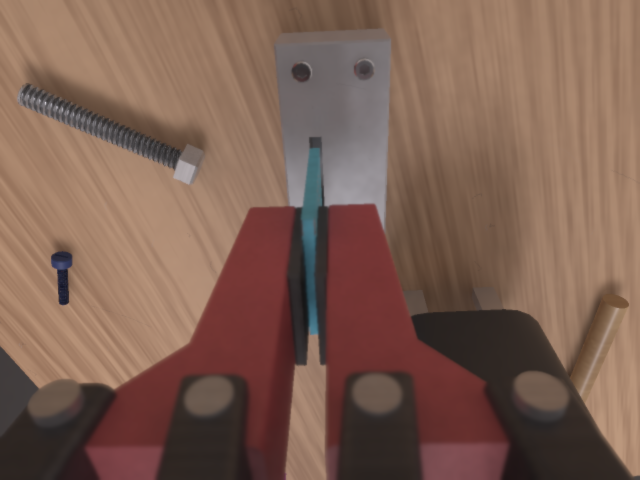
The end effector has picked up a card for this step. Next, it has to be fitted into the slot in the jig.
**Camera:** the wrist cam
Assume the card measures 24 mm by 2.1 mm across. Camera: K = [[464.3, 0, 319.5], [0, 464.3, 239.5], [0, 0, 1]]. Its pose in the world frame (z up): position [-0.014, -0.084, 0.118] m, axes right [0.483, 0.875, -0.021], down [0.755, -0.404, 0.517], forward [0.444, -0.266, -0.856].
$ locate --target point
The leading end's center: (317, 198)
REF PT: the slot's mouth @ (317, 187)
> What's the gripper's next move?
It's lined up and straight, so push it straight in.
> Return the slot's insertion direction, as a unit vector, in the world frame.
[0.00, 0.00, -1.00]
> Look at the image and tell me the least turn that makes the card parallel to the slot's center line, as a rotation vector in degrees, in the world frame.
[0, 0, 0]
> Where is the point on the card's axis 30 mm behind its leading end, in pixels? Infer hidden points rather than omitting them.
(312, 275)
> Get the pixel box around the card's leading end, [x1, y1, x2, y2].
[309, 147, 323, 243]
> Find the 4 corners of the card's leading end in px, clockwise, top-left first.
(309, 148), (319, 147), (323, 243), (315, 243)
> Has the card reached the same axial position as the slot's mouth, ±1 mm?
No
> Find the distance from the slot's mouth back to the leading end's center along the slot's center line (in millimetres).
6.3 mm
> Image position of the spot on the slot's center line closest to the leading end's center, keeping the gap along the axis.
(317, 198)
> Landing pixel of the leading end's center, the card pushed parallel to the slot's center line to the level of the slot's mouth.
(317, 186)
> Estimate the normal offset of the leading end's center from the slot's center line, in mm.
0.1 mm
